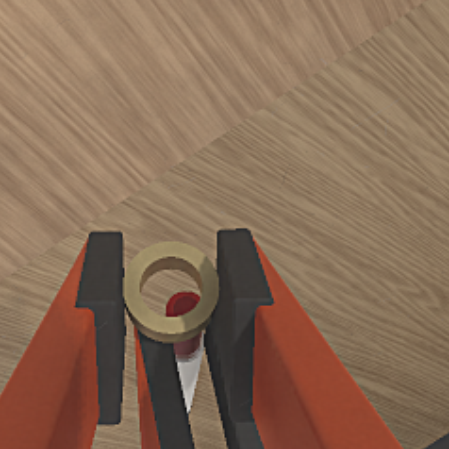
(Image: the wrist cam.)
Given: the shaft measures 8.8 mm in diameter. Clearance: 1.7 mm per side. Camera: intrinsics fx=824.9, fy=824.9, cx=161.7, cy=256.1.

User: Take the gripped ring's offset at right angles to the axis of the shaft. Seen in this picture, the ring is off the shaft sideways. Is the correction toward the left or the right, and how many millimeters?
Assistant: Toward the right, 3.4 mm
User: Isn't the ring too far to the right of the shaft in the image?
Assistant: No
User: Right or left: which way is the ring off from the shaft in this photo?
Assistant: It's off to the left.
